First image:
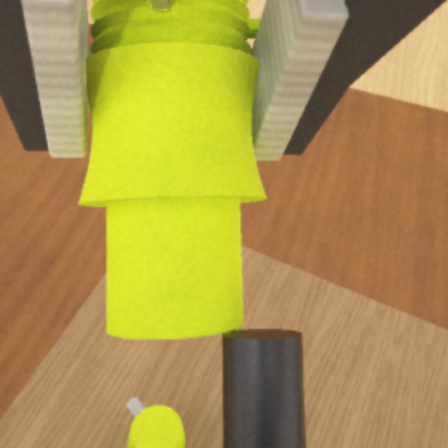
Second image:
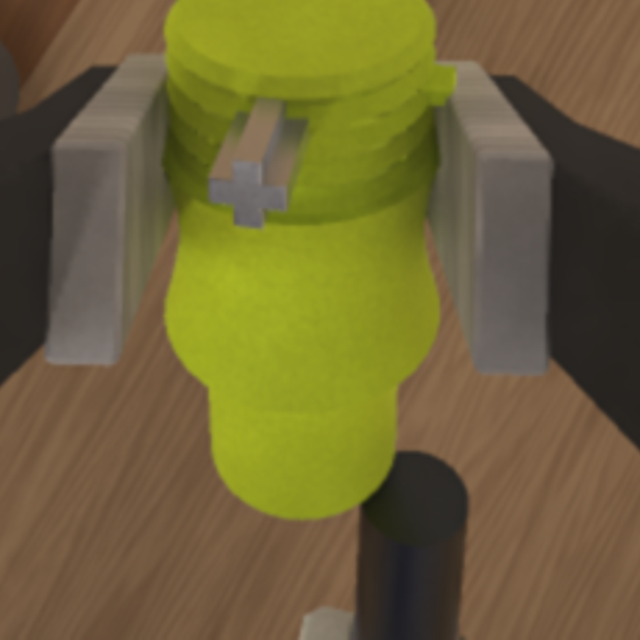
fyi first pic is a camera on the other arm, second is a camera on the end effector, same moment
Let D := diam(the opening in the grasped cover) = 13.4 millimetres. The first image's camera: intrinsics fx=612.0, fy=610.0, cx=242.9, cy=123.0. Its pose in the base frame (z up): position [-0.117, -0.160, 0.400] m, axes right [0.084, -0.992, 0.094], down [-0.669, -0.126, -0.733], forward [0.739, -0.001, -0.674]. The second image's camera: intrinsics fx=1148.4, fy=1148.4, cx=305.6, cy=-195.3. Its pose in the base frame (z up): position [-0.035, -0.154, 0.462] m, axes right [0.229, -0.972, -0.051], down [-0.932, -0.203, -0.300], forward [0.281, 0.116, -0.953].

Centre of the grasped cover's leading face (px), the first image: [176, 328]
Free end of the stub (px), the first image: [262, 333]
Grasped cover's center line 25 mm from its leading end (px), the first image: [173, 175]
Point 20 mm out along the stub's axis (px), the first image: [259, 204]
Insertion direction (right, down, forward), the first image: [0.01, 0.98, -0.20]
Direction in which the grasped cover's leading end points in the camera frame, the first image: [0.04, 0.98, -0.18]
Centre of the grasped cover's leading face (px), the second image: [303, 437]
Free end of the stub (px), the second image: [414, 496]
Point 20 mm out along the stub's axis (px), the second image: [423, 354]
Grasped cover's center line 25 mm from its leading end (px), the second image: [302, 267]
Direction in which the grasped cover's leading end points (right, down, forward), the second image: [0.01, 0.94, 0.33]
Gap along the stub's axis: 0.5 mm
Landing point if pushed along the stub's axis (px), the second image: [303, 440]
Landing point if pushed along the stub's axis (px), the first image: [176, 331]
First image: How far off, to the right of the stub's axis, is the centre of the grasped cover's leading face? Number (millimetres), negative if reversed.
-13.6
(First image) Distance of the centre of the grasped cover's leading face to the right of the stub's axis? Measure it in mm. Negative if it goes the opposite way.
-13.6
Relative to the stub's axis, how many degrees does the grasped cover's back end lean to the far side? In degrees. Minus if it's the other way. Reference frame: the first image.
-2
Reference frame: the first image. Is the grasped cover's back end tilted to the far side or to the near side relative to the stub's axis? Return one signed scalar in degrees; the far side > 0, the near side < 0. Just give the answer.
-2
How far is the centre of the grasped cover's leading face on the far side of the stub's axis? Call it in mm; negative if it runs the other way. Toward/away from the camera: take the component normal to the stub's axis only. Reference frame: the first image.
5.3
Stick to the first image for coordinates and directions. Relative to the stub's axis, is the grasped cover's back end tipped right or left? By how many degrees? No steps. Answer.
1 degree left
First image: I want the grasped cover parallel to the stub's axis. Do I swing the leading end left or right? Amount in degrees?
1 degree left
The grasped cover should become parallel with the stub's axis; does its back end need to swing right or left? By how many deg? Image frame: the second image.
1 degree right
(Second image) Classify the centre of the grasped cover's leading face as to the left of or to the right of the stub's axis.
Left
